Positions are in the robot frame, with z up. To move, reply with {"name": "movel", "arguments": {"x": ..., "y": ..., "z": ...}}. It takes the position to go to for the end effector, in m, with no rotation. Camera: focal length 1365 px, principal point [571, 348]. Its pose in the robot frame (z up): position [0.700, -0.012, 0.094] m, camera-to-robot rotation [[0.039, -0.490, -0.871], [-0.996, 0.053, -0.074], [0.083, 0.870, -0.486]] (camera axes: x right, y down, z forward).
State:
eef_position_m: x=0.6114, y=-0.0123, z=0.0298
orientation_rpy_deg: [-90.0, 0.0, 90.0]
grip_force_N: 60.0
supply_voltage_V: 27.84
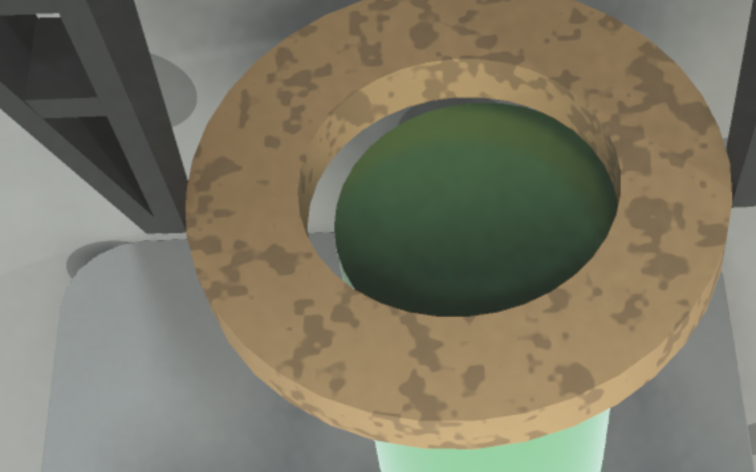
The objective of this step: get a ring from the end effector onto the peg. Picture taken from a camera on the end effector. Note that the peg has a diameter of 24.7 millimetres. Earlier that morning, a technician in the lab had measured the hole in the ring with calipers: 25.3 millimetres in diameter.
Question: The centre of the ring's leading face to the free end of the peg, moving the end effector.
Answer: {"name": "movel", "arguments": {"x": 0.6104, "y": -0.0140, "z": 0.0296}}
